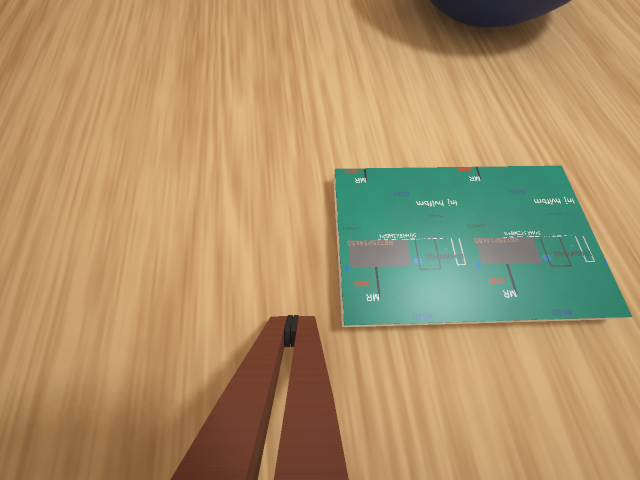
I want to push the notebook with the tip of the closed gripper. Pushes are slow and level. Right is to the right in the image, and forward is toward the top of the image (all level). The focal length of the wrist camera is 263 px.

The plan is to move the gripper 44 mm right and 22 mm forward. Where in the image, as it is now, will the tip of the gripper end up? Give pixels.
(385, 274)

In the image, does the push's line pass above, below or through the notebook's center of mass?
Through it

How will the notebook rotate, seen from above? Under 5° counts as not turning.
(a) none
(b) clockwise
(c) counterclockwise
a

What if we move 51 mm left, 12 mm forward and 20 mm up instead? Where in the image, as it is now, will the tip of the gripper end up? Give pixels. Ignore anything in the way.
(159, 286)

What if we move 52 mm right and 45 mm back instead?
(424, 443)

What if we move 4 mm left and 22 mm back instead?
(281, 377)

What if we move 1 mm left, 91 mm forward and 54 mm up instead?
(290, 67)
